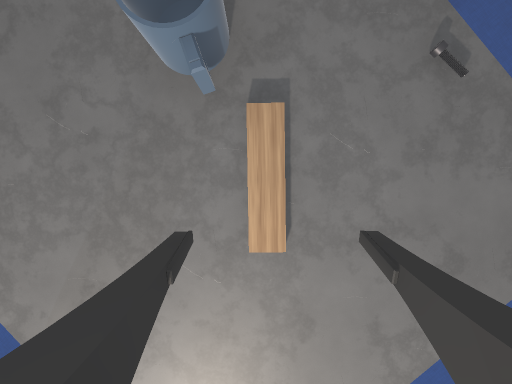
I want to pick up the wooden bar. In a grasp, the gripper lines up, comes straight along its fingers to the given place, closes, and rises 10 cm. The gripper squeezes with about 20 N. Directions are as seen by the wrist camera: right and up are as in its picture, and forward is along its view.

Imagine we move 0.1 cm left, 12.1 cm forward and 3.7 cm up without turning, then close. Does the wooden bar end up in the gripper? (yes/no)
yes

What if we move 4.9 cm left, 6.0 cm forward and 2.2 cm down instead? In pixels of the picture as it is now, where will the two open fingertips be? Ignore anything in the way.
(147, 252) and (262, 252)

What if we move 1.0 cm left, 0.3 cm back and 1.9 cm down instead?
(172, 274) and (341, 274)

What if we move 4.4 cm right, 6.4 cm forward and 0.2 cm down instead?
(269, 224) and (382, 223)

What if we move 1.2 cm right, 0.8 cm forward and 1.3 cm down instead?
(219, 256) and (375, 256)
